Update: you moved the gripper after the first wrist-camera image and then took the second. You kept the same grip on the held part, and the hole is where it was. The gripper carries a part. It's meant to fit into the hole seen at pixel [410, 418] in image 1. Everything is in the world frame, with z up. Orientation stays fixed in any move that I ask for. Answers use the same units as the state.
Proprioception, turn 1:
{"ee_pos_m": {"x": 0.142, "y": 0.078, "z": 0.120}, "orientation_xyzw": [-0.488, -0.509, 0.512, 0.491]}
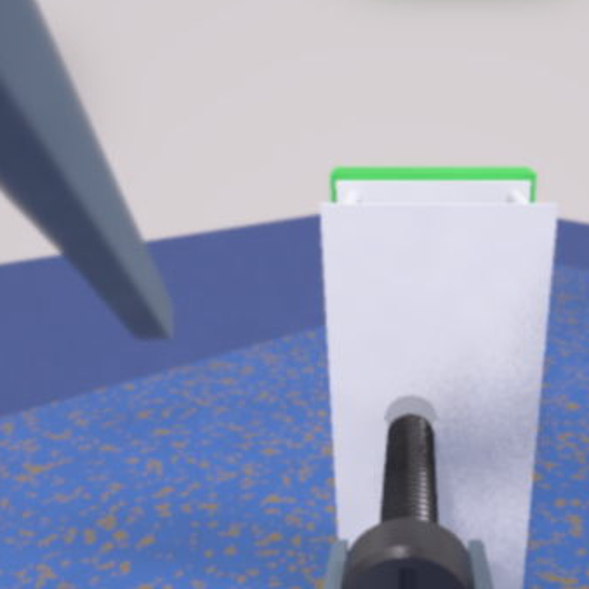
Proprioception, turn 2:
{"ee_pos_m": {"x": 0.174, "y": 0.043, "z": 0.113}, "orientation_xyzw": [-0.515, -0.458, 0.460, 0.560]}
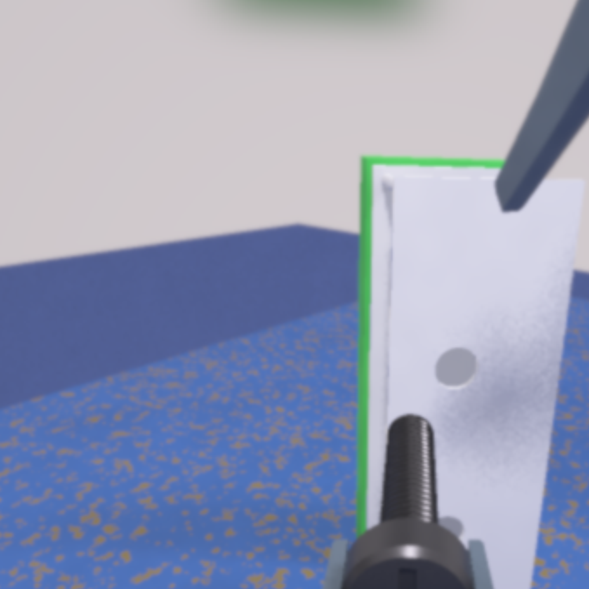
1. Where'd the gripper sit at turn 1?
{"x": 0.142, "y": 0.078, "z": 0.120}
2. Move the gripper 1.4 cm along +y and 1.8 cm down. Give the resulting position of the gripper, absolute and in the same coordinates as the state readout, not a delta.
{"x": 0.174, "y": 0.057, "z": 0.095}
